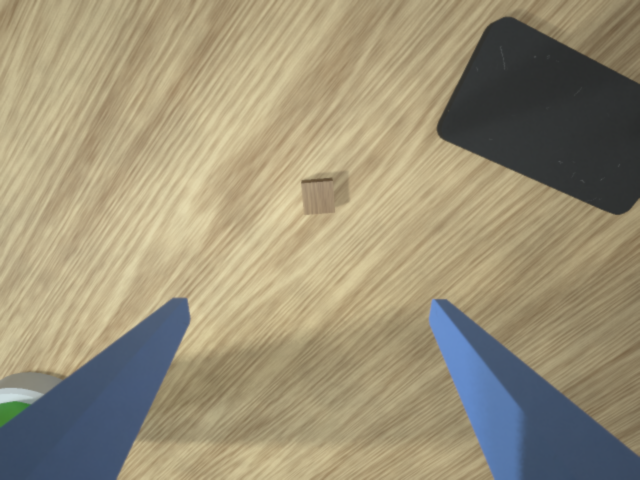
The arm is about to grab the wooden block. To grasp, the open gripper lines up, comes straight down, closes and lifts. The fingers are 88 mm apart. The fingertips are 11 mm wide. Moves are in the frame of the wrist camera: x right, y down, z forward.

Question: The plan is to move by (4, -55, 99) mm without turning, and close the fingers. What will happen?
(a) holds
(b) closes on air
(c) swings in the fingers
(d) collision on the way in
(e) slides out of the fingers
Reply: a

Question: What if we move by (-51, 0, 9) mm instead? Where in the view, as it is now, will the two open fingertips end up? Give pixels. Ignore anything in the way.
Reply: (67, 302) and (293, 303)

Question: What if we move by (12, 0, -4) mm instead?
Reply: (218, 311) and (468, 312)

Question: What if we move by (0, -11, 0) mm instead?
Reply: (188, 278) and (429, 279)

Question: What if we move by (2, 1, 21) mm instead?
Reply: (213, 300) and (418, 301)
